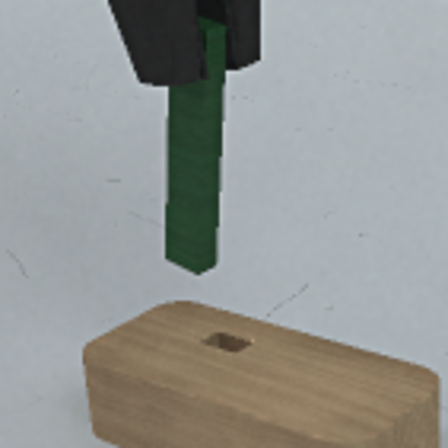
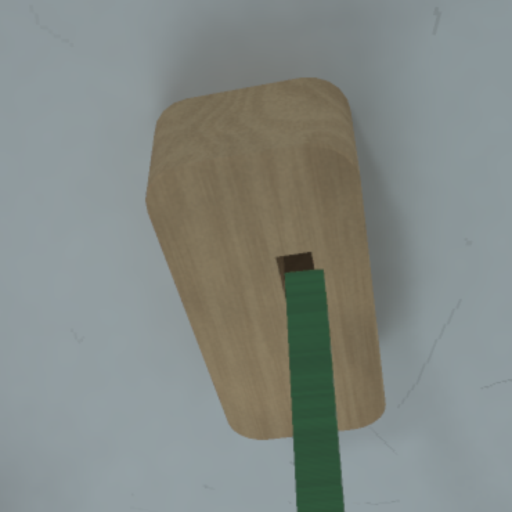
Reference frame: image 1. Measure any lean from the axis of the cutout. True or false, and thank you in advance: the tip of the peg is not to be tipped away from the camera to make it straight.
True

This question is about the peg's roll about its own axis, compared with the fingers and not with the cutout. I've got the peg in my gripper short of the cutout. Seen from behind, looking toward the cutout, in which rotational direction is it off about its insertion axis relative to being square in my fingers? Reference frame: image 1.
Counter-clockwise

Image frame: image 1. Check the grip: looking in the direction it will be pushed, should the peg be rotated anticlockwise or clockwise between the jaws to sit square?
It should be rotated clockwise between the jaws.

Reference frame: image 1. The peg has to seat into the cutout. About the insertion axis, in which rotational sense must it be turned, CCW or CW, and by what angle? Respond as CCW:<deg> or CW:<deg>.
CCW:3

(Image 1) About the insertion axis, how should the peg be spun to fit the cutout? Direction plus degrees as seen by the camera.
CCW 3°

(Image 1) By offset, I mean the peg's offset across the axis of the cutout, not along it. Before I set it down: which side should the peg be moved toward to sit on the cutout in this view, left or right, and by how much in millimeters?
Right, 7 millimeters

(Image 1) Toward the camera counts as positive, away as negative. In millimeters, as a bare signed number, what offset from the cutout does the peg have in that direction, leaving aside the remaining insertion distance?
-9

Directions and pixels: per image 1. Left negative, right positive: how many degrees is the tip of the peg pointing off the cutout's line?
-6°

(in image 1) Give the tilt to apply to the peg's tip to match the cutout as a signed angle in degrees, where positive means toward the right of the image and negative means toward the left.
+6°

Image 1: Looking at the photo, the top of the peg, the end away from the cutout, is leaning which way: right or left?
right
